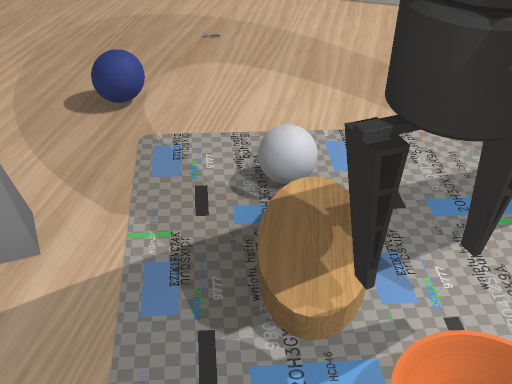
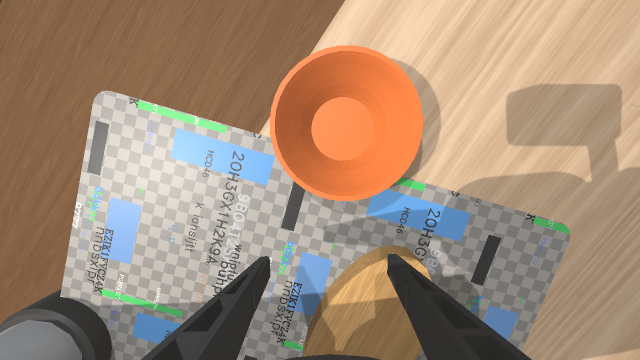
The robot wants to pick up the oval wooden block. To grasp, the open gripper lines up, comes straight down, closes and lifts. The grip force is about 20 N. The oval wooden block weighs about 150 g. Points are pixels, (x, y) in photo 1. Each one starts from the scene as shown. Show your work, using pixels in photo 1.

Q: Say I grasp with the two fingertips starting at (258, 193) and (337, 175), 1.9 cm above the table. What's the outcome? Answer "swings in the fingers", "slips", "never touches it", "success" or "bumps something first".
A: Way in: clear.
The fingers overlap it by 0.3 cm from their tips.
They meet a corner or a slope.
That's too steep for friction to hold.
Answer: slips

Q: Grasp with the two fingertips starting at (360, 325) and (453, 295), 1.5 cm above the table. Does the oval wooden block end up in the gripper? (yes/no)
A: Way in: clear.
Between the pads: nothing. They close 0.8 cm to the side of it.
Answer: no
